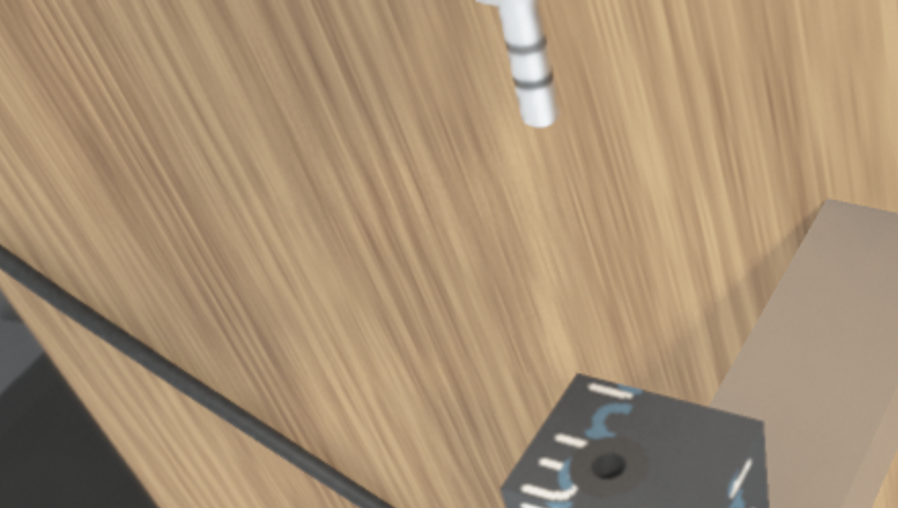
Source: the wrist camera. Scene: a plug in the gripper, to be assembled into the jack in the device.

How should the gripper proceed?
It's lined up and straight, so guide it straight in.

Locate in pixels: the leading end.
(541, 119)

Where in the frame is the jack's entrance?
(608, 466)

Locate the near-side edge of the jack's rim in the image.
(611, 479)

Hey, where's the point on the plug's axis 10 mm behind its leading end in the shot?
(522, 20)

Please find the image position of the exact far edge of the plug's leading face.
(540, 112)

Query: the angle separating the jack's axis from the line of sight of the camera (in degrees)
42°

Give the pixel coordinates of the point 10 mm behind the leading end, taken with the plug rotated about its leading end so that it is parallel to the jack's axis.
(522, 20)

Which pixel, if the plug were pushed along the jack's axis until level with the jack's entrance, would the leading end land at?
(609, 464)

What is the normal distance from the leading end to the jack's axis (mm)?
0 mm
